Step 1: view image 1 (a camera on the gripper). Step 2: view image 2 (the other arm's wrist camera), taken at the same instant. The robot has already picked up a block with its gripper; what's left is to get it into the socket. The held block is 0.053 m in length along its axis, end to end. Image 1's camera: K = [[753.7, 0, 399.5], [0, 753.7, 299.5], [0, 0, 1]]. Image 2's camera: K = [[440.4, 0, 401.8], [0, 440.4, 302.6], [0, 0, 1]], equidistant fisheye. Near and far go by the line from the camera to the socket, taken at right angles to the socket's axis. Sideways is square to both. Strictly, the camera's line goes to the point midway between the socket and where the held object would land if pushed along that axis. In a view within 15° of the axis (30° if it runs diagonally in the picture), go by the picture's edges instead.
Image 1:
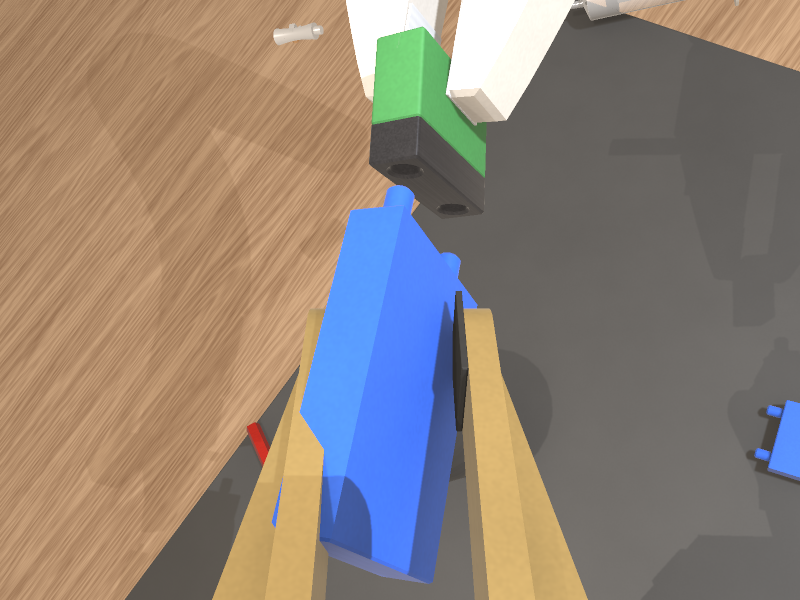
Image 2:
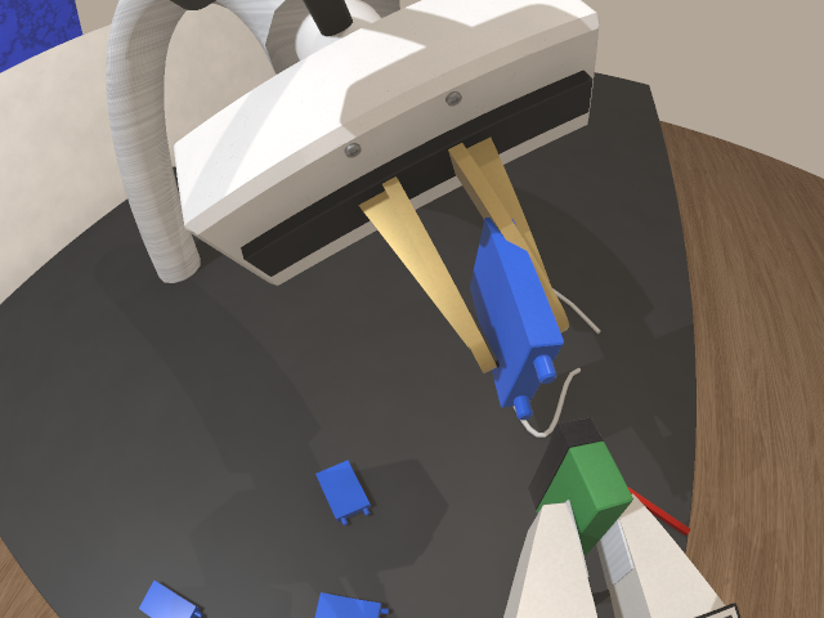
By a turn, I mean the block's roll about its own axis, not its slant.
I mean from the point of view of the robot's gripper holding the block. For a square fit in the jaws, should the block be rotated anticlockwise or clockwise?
Clockwise

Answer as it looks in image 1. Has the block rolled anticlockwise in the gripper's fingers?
Yes

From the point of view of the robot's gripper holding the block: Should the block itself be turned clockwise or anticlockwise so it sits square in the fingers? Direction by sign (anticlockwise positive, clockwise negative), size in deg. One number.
-24.9
